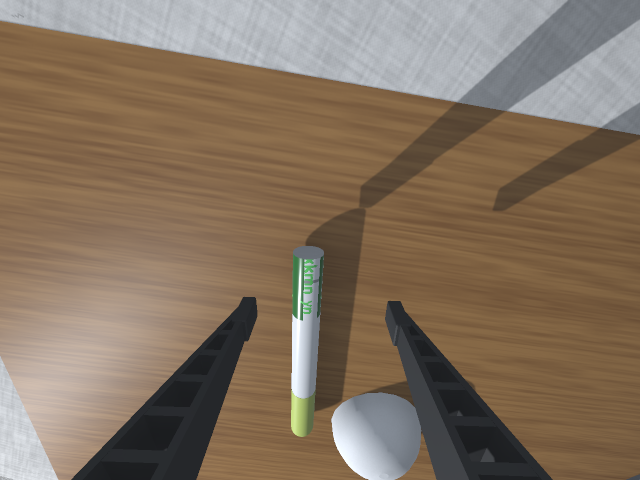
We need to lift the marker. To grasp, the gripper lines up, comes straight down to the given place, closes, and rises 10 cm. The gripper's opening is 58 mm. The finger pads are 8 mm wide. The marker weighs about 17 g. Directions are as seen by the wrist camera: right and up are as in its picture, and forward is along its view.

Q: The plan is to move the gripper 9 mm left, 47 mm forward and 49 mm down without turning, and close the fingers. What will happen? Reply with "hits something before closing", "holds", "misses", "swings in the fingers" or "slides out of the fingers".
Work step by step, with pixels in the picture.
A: Open fingertips: (261, 364) and (351, 366)
Their height above the table: 8 mm
Way in: clear.
The fingers overlap it by 8 mm from their tips.
Width at the pads: 15 mm
Once gripped, the pads press on it about 5° from head-on.
Weight: about 17 g
Center of mass: (304, 353), 10 mm horizontally from the middle of where it's gripped
The pads can hold that.
Answer: holds
